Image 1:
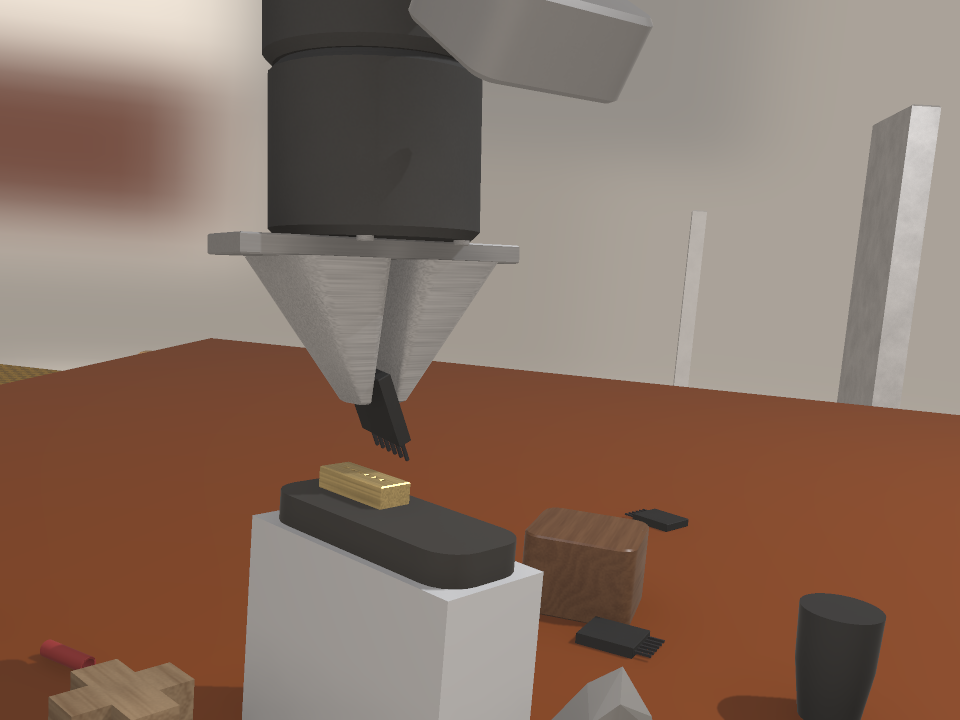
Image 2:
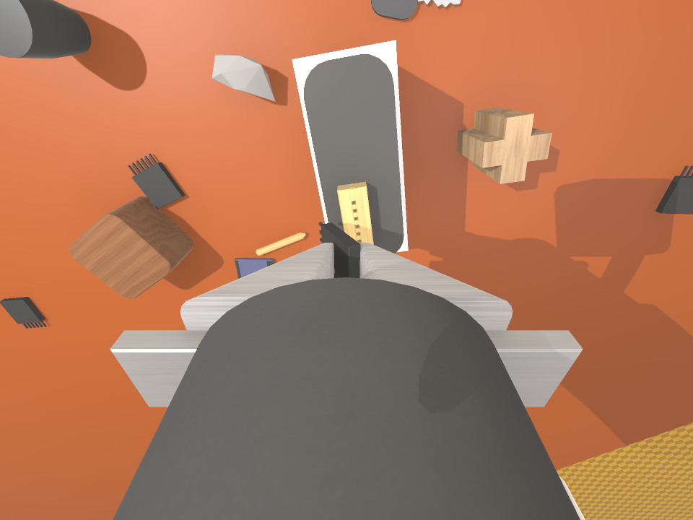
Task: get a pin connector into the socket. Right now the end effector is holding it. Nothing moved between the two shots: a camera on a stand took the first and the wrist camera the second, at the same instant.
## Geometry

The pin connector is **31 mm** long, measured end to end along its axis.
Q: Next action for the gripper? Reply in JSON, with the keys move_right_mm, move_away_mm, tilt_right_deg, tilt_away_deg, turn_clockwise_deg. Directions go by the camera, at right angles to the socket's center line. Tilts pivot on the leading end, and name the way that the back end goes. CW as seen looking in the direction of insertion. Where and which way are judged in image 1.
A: {"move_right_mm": -8.3, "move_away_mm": -14.6, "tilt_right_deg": 19, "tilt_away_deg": 19, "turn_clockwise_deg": -9}
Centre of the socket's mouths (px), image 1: (364, 473)
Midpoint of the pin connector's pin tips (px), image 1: (392, 452)
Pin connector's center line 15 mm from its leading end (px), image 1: (379, 413)
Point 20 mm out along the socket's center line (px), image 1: (368, 410)
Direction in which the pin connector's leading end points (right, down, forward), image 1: [0.23, 0.87, 0.44]
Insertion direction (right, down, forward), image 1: [-0.08, 0.99, 0.13]
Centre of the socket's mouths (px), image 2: (356, 222)
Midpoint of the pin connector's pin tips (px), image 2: (321, 243)
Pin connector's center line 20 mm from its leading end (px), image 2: (340, 262)
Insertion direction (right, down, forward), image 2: [0.01, -0.50, 0.87]
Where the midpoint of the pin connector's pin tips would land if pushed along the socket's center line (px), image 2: (321, 239)
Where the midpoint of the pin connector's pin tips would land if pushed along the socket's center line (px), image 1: (391, 463)
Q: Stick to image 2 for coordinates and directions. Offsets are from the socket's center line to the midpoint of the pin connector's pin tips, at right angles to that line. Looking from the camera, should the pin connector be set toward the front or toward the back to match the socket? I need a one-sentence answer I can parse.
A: It should be set toward the front.
